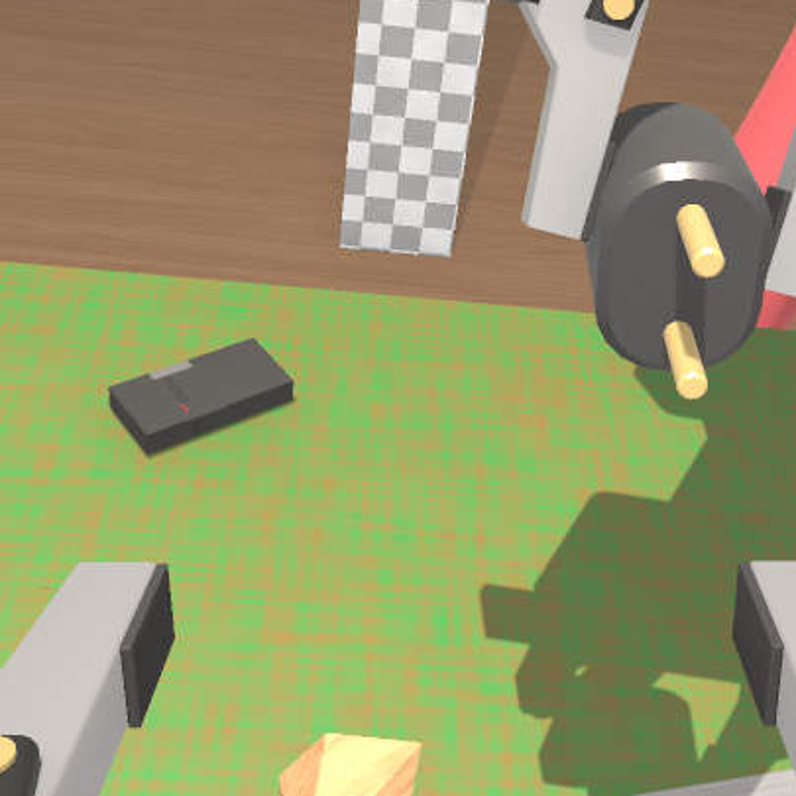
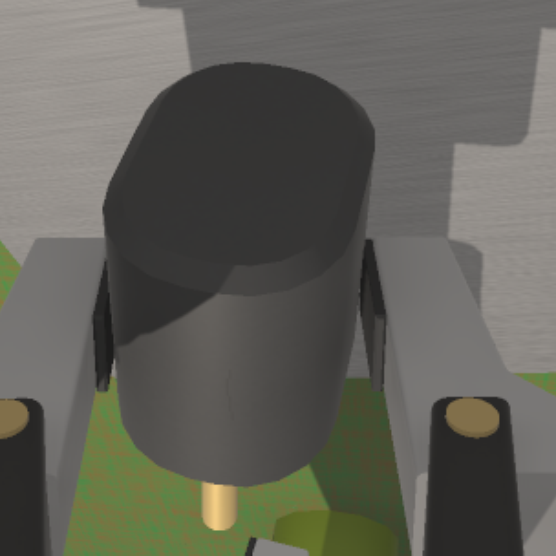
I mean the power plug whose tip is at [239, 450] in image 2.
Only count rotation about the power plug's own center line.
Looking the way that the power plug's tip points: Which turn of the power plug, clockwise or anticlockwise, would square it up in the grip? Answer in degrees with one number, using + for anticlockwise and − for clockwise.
14.0

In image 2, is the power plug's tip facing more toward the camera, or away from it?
away

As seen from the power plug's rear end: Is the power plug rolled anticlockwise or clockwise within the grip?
clockwise

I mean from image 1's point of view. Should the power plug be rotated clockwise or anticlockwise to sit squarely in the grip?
clockwise

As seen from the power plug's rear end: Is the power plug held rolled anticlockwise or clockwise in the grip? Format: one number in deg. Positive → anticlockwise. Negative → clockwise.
-14.0
